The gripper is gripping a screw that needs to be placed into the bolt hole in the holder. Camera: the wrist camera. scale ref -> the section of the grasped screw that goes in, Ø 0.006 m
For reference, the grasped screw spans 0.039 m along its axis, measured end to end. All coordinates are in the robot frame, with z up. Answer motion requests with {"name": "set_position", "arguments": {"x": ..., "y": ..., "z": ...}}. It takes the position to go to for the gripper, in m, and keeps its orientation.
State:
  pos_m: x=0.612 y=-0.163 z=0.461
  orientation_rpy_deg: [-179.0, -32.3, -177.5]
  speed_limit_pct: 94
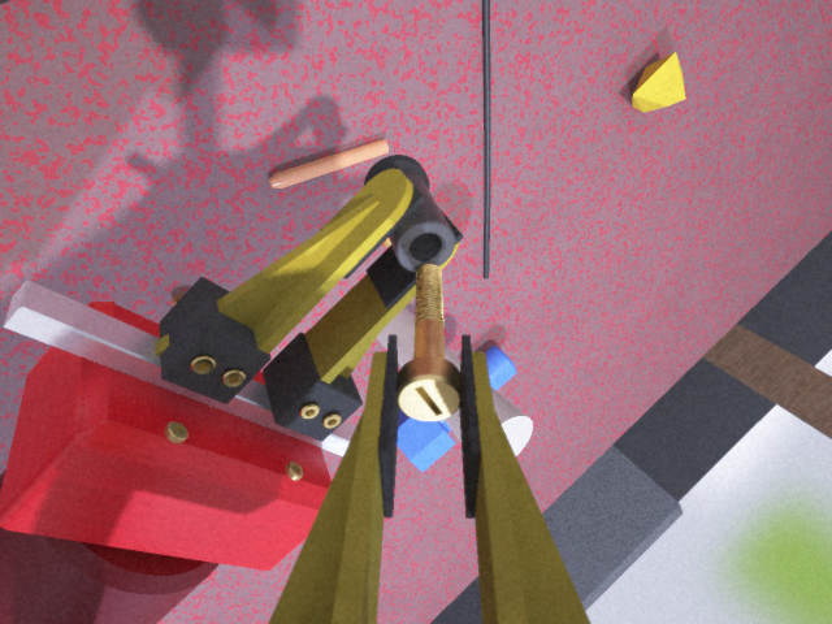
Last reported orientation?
[-179.0, -32.3, -177.5]
